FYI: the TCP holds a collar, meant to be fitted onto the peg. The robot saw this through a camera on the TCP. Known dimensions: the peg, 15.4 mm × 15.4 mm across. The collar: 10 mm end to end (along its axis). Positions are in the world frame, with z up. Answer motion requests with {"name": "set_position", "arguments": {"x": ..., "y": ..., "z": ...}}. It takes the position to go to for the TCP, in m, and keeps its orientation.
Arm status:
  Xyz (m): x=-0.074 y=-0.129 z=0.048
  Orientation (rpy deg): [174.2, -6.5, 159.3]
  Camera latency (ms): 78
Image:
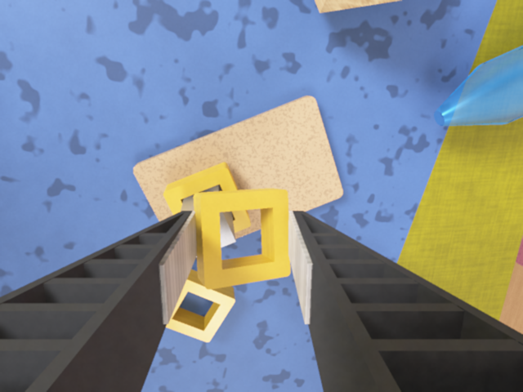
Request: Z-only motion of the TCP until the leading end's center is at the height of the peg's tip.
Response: {"name": "set_position", "arguments": {"x": -0.074, "y": -0.129, "z": 0.040}}
